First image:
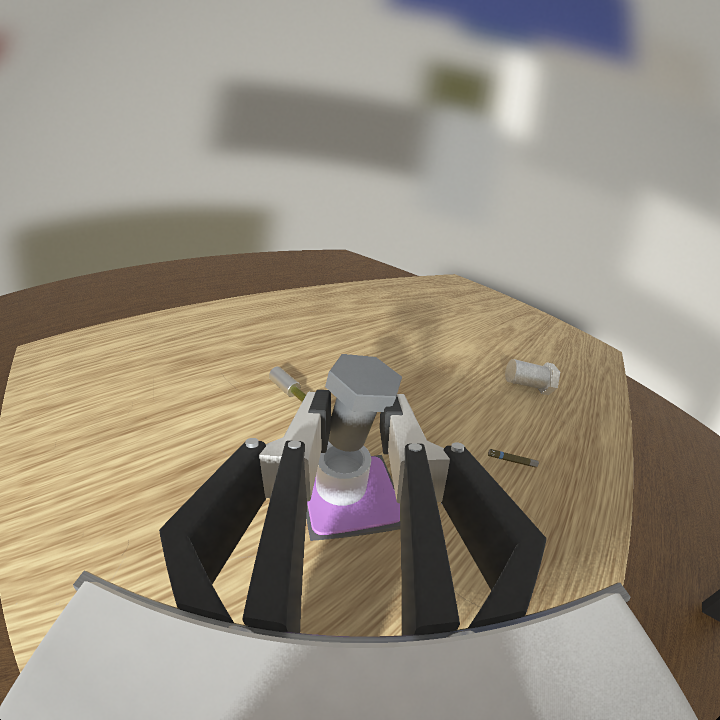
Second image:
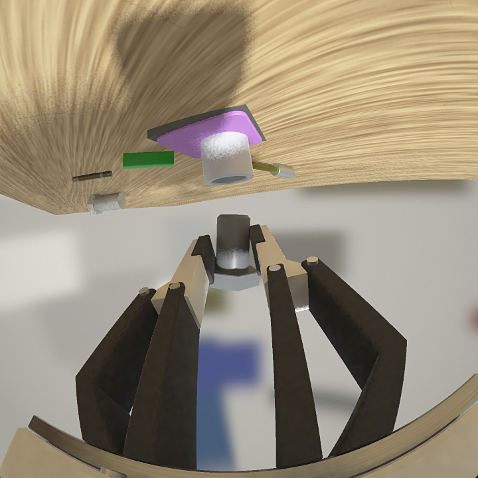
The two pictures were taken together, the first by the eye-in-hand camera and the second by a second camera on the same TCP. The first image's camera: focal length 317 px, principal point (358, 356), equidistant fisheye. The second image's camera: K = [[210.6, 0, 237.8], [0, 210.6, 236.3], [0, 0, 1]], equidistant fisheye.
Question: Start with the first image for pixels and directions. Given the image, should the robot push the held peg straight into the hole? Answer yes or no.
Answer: No. Tilt the held peg's back end 10° left, pivoting on its tip. Shift the held peg 8.4 mm to the far side. Then slide it straight in.
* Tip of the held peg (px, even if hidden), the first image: (345, 439)
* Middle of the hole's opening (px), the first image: (343, 457)
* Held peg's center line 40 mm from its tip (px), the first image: (364, 382)
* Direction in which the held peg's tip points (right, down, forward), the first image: [-0.26, 0.83, 0.50]
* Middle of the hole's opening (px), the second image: (229, 180)
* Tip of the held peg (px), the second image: (233, 214)
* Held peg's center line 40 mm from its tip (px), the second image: (232, 275)
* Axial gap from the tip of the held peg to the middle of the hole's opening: 24.4 mm
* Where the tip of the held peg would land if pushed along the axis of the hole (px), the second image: (228, 178)
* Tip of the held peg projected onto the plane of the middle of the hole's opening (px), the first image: (342, 467)

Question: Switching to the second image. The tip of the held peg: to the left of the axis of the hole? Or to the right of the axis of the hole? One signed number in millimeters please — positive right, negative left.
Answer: -0.2
